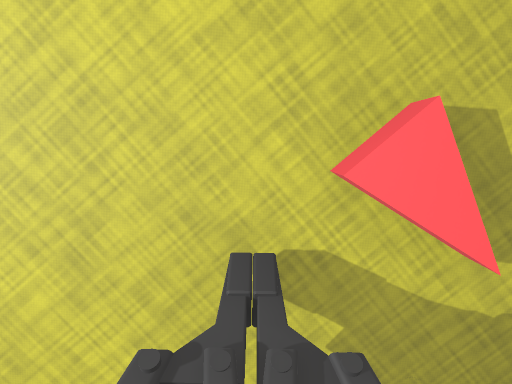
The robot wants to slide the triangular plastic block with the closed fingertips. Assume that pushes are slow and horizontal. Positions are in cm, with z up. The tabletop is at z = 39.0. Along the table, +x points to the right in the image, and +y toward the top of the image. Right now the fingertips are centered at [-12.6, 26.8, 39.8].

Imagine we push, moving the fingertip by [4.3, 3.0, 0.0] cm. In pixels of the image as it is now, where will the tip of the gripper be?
[394, 174]

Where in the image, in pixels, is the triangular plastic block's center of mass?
[414, 181]

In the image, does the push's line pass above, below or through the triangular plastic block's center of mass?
Above it

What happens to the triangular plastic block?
It slides, and turns clockwise by about 35° (seen from above).
